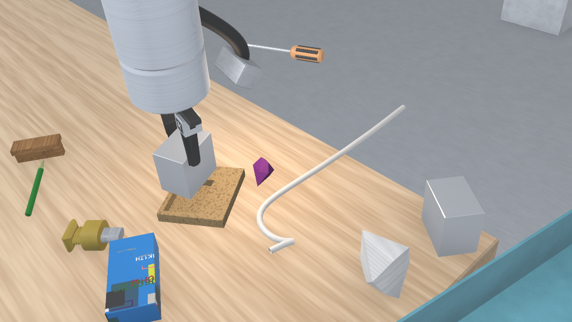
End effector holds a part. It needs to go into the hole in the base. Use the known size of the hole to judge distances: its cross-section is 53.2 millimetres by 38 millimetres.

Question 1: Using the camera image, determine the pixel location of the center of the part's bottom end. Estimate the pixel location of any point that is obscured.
(190, 178)
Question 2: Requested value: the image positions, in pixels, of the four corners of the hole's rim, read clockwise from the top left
(181, 177), (214, 180), (198, 214), (163, 210)
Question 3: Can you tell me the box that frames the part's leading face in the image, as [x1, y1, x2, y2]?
[162, 159, 216, 199]
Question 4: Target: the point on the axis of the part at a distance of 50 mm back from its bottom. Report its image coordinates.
(182, 143)
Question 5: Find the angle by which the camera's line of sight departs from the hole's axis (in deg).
49.8 degrees
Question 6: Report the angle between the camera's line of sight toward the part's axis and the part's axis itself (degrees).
46.3 degrees
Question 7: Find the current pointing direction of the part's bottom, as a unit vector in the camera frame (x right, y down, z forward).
[0.03, 0.73, 0.68]
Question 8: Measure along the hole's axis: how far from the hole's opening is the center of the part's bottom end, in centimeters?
1.32 cm
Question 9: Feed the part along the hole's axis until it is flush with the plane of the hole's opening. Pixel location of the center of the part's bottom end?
(192, 188)
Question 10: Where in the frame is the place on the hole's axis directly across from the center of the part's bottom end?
(187, 185)
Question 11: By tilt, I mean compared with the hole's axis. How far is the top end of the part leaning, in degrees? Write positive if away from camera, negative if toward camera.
-5.1°
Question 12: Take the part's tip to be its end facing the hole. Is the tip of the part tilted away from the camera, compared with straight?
Yes
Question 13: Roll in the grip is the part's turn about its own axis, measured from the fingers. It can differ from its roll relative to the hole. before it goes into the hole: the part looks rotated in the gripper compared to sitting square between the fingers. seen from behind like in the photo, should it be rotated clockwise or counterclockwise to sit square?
clockwise
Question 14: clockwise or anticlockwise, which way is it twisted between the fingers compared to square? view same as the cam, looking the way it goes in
anticlockwise
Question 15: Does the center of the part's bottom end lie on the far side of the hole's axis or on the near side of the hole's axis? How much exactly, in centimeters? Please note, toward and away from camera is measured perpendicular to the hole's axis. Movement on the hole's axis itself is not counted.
Far side, 0.98 cm
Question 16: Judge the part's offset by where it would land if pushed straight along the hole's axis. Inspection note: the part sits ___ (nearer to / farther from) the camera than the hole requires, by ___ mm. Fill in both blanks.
Farther from, 9.8 mm
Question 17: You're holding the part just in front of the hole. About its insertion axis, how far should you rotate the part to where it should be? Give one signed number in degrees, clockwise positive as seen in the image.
-14.3°
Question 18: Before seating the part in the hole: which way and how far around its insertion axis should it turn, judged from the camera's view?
counterclockwise 14.3°
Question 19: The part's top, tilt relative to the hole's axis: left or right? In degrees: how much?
Right, 0.5 degrees
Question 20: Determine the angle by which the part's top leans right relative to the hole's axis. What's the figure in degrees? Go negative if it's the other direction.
0.5
